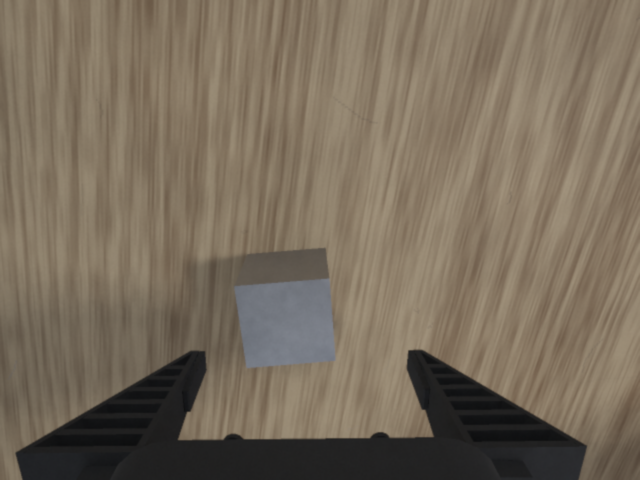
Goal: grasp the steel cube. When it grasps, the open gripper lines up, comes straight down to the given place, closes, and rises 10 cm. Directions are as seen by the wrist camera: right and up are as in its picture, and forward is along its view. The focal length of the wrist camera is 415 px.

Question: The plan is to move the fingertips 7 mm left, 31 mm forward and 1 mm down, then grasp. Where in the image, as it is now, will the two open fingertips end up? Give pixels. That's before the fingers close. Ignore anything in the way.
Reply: (208, 341) and (376, 341)

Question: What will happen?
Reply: It slips out as the fingers close.
